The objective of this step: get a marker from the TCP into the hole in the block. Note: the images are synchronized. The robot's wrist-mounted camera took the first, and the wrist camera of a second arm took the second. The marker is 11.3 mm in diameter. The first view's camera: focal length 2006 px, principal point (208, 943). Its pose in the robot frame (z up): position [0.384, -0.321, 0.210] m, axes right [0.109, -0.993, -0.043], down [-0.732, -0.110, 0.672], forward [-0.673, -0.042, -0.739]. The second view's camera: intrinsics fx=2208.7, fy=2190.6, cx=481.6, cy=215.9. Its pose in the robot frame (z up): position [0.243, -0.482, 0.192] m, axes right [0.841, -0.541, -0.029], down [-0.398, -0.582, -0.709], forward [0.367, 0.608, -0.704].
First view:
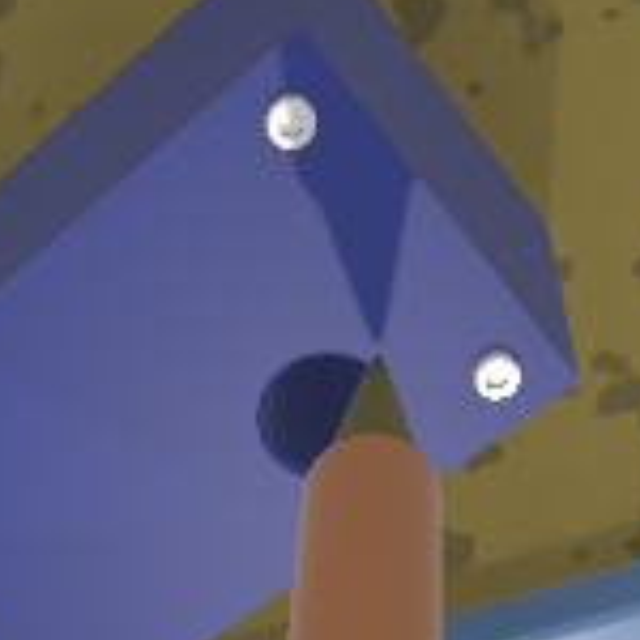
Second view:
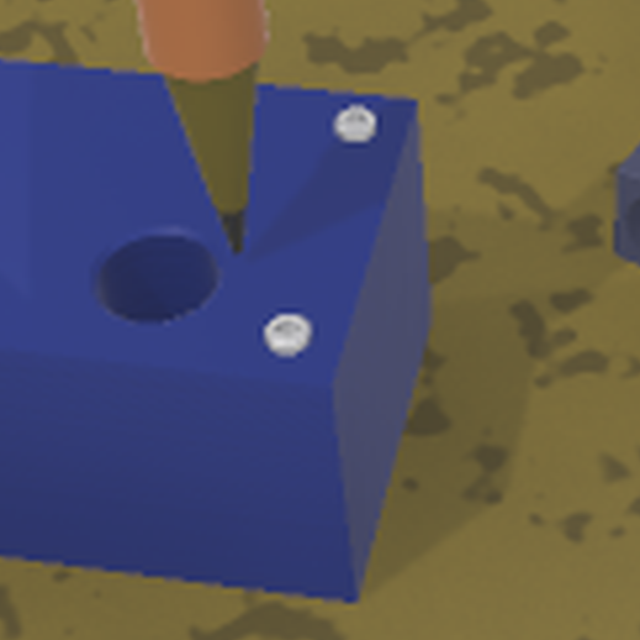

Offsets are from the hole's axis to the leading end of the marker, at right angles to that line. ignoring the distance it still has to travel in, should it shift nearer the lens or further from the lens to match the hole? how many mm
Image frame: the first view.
further from the lens, 6.6 mm
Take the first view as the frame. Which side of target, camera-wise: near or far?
Near.
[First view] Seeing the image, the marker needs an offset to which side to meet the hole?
The left
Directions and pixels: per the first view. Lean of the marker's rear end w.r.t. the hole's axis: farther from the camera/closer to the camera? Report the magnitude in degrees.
closer, 2°
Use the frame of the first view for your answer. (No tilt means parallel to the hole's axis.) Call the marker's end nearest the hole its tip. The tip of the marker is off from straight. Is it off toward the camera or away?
away
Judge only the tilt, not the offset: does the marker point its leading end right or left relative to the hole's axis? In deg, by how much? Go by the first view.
right, 2°
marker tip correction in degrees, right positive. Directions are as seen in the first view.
-2
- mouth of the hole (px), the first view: (327, 417)
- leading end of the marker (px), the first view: (378, 360)
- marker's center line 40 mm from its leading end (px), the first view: (367, 585)
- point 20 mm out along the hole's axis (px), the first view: (327, 527)
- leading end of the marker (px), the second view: (237, 250)
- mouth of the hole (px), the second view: (156, 273)
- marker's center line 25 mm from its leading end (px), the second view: (207, 50)
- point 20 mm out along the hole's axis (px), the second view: (128, 125)
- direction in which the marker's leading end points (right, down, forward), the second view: [0.03, 0.74, 0.67]
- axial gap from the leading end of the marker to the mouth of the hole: 2.1 mm
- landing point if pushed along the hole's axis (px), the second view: (239, 264)
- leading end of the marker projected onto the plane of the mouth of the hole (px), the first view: (377, 350)
